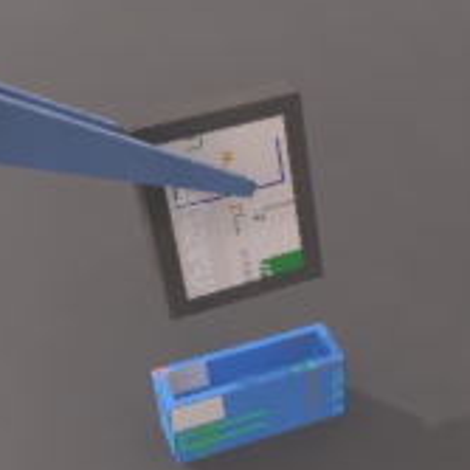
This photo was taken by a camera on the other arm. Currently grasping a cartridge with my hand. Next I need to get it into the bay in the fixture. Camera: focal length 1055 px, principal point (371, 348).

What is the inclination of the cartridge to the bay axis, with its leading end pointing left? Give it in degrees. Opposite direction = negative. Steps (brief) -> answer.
Leading end at (242, 290)
50 mm back along its center line: (212, 113)
If it were straight, that would be at (224, 125)
The difference has a component of 10.8 px left
At about 4.11 px/mm, that's 10.8 / 4.11 = 2.6 mm
Its back end leans asin(2.6 / 50) = 3° that way, so its leading end points right
=> -3
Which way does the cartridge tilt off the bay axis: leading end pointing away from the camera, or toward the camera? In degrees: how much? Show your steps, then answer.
Leading end at (242, 290)
50 mm back along its center line: (212, 113)
If it were straight, that would be at (224, 125)
The difference has a component of 15.1 px away from the camera
At about 1.93 px/mm, that's 15.1 / 1.93 = 7.8 mm
Its back end leans asin(7.8 / 50) = 9° that way, so its leading end points toward the camera
=> toward, 9°
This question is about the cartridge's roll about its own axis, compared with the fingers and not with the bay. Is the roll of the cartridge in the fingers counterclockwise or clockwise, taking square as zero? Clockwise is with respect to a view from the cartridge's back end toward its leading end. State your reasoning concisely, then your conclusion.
Across its leading end, its midline runs from (165, 313) to (316, 269)
Square in the fingers, that would run from (171, 318) to (309, 264)
So it's rolled about 10° clockwise
=> clockwise
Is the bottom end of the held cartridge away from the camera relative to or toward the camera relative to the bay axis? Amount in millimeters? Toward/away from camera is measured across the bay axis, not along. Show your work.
Leading end at (242, 290), bay at (248, 363)
Gap along the axis ≈ 13.6 mm
Pushed straight in, it lands at (247, 329)
Its miss has a component of 34.3 px away from the camera
Scale that way ≈ 2.31 px/mm
Offset = 34.3 / 2.31 = 14.8 mm
=> away, 14.8 mm
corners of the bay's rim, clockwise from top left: (163, 373), (316, 329), (332, 354), (175, 400)
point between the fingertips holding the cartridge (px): (227, 174)
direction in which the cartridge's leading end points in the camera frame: [0.09, 0.85, 0.52]
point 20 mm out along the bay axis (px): (241, 305)
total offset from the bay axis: 14.9 mm
